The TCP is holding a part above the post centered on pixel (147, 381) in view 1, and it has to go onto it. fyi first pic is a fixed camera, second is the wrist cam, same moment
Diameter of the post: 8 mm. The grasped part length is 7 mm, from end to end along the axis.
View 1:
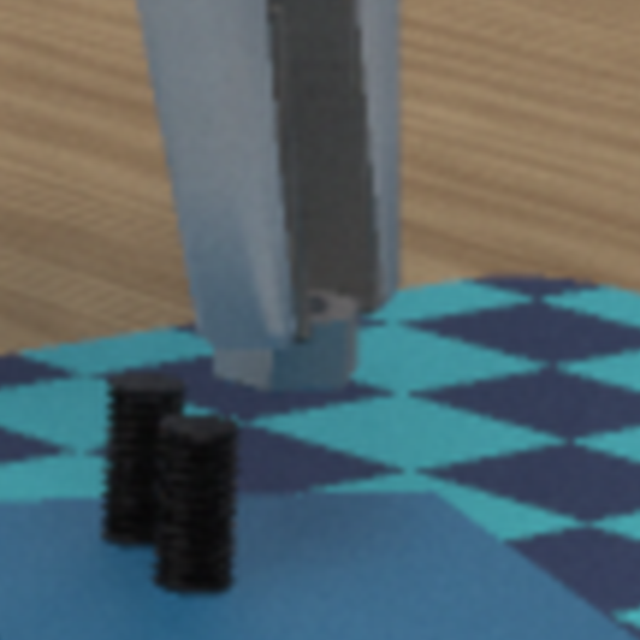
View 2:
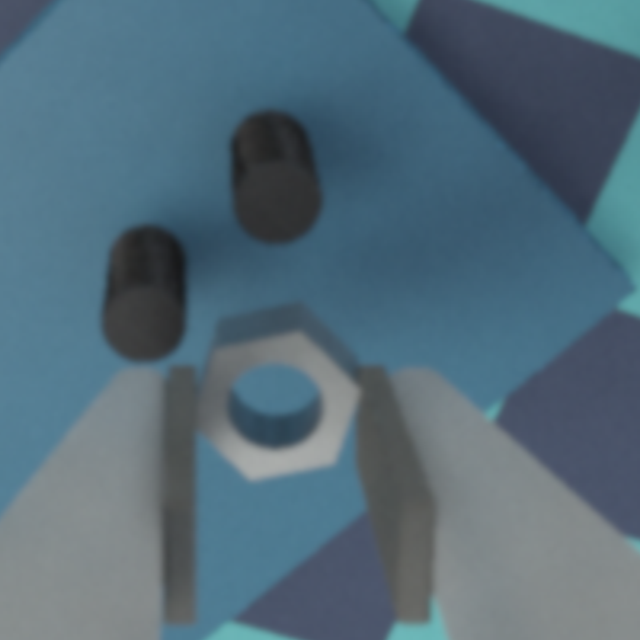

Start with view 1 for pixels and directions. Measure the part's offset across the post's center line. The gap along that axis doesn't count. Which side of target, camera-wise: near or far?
Near.
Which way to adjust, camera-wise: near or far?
Far.
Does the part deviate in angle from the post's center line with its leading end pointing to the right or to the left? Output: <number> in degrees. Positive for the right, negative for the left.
1.6
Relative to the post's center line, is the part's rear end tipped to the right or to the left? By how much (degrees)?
1.6 degrees left
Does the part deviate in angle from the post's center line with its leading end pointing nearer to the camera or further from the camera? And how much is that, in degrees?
3.0 degrees further
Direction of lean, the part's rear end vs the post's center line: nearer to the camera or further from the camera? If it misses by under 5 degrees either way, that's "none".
none
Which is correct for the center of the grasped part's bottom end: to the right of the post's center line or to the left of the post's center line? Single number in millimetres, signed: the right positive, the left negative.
13.3
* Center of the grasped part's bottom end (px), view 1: (285, 373)
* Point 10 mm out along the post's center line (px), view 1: (151, 280)
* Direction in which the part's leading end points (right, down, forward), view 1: [0.00, 0.99, 0.15]
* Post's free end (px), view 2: (277, 204)
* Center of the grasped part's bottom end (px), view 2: (276, 372)
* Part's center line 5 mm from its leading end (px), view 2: (275, 397)
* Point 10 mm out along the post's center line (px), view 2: (283, 247)
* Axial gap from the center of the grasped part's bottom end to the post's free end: 3.1 mm
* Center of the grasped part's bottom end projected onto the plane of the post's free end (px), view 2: (274, 357)
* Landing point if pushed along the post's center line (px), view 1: (284, 404)
